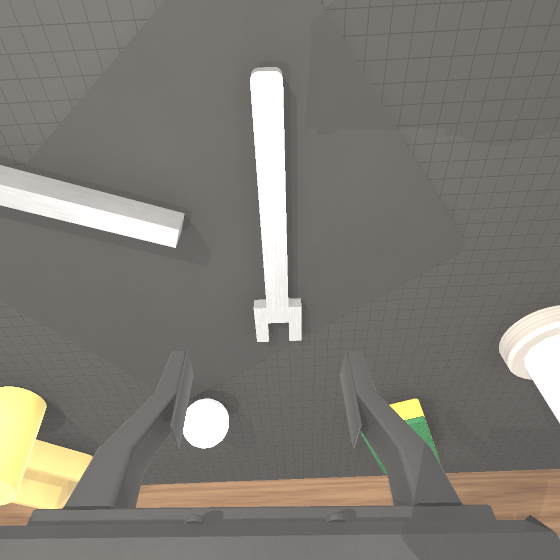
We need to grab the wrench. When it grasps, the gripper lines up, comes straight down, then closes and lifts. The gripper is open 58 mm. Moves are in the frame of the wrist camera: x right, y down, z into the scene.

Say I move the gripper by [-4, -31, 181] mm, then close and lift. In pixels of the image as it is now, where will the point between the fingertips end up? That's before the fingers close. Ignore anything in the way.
[269, 281]

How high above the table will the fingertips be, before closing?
6 mm

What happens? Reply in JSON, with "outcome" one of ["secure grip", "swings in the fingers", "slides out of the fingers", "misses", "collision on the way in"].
{"outcome": "secure grip"}
